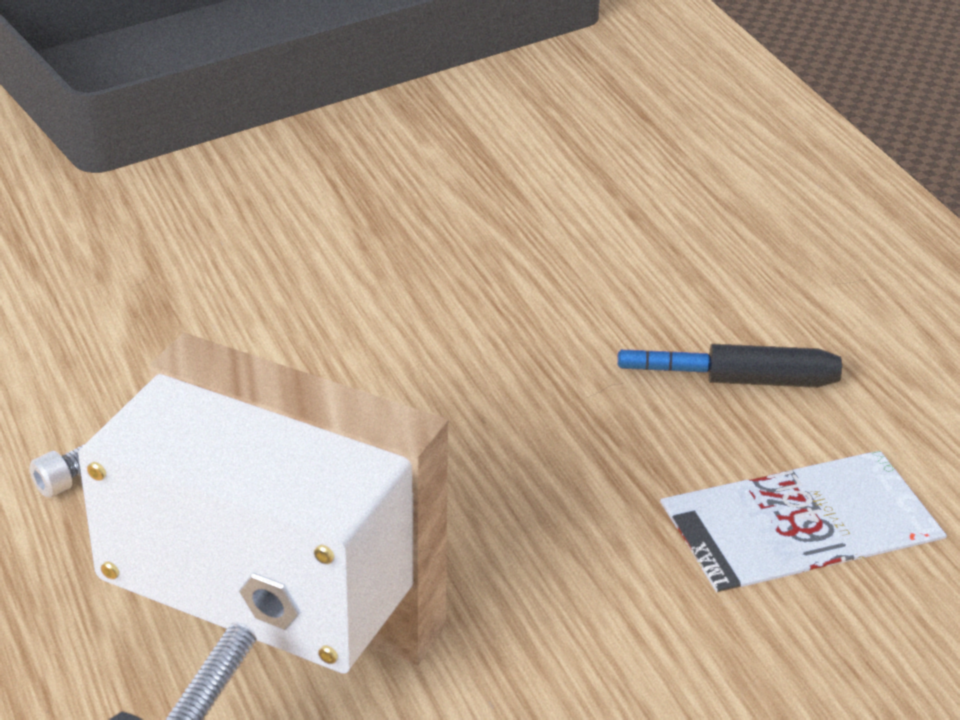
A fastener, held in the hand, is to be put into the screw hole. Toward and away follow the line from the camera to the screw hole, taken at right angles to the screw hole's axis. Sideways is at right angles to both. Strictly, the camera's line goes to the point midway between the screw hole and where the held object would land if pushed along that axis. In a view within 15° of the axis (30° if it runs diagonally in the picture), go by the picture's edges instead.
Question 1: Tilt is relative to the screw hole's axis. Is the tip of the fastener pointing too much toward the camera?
Yes
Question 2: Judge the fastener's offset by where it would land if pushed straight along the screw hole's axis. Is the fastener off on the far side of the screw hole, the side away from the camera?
Yes
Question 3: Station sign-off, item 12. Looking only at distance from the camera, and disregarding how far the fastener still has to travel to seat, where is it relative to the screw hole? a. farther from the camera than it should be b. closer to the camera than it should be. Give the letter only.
a
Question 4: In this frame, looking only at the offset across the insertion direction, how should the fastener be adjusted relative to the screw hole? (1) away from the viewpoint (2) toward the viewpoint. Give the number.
2
